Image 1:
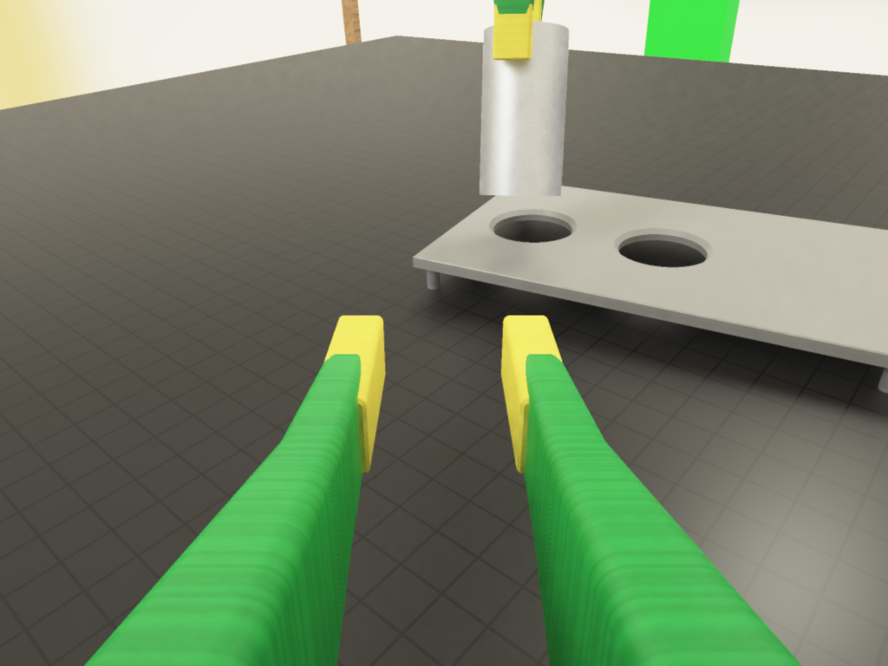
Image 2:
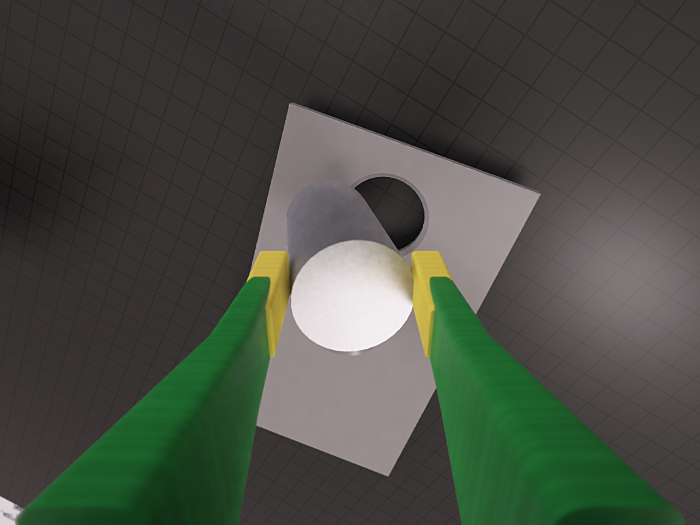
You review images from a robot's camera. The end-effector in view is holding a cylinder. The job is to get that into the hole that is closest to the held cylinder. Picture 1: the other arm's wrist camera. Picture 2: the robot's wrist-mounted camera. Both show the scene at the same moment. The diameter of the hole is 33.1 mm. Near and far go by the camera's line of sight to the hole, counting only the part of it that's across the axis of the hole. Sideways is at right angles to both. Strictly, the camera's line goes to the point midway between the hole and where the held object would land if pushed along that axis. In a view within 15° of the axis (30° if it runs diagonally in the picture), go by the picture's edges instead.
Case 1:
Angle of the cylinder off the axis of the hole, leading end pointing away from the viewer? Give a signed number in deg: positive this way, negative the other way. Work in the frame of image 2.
+9

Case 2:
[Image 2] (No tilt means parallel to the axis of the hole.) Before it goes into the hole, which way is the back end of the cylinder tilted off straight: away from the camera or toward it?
The back end is tilted 9° toward the camera.
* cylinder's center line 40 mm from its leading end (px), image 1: (524, 85)
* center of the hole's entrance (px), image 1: (532, 225)
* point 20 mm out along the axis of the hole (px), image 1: (534, 178)
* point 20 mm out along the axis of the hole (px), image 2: (376, 236)
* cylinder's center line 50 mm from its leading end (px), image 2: (348, 283)
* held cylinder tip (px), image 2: (328, 222)
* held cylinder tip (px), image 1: (519, 195)
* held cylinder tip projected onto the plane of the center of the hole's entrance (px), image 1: (518, 241)
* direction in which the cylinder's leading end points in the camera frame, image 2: [-0.15, -0.40, 0.90]
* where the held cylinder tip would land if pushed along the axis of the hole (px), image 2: (339, 206)
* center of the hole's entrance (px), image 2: (382, 218)

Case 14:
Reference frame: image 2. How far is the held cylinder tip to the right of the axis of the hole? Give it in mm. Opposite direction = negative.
-17.9

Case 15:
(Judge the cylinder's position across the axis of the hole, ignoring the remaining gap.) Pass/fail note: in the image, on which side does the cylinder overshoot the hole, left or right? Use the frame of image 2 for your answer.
Left

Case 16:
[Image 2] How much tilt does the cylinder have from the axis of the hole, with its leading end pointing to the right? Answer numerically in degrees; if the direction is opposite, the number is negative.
-17

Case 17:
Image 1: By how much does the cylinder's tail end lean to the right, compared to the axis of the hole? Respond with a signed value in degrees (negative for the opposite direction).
+1

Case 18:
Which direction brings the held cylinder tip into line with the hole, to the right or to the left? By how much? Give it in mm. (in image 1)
right, 5.5 mm

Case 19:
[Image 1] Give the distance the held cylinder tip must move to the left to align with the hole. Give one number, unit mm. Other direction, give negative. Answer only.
-5.5
